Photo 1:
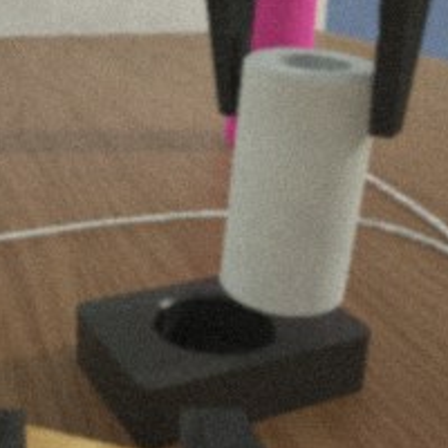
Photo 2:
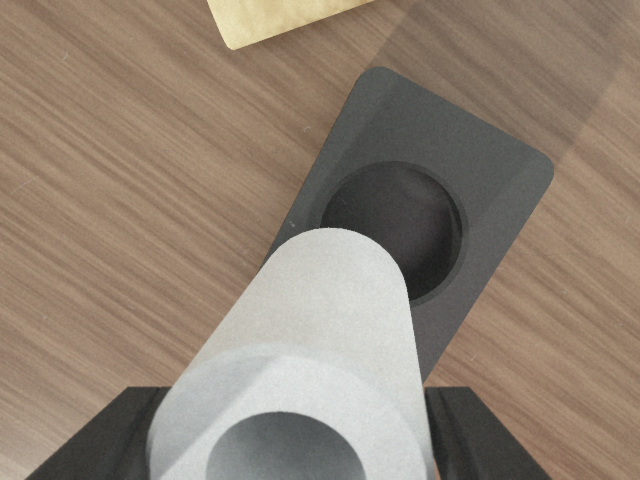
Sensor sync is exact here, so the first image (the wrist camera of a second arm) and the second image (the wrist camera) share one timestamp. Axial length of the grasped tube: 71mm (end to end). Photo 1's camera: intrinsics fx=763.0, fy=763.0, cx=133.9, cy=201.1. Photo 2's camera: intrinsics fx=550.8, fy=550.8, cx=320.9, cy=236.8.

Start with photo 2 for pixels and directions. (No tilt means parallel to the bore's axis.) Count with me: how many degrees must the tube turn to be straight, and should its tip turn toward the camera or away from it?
2 degrees, toward the camera.
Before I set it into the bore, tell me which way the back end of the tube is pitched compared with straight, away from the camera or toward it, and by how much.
Toward the camera by 2°
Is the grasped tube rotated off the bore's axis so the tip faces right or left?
Right
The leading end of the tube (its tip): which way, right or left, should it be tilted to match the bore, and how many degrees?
Left, 4°
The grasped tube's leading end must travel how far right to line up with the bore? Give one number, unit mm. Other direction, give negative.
17.7
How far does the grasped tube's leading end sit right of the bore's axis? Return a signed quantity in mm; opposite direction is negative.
-17.7
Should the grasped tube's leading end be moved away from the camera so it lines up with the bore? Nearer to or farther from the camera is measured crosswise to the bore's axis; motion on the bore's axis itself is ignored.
No
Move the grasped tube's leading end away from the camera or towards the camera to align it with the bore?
Towards
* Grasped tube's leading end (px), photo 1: (281, 283)
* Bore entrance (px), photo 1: (214, 320)
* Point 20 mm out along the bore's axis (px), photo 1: (217, 263)
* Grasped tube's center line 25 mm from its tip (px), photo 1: (291, 211)
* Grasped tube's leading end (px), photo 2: (331, 301)
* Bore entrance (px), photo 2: (391, 238)
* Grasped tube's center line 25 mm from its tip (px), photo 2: (321, 341)
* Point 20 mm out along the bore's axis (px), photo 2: (399, 260)
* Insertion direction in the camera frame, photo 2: [0.03, -0.25, 0.97]
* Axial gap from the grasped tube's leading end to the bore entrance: 12.8 mm
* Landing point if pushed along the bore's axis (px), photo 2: (331, 285)
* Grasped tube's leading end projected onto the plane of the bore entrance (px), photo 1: (278, 320)
